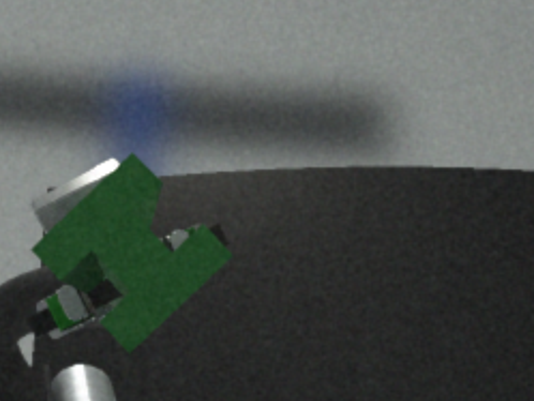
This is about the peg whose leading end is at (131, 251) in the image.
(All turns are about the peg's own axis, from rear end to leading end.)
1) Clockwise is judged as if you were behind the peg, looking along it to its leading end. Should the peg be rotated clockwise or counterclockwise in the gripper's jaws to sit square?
counterclockwise
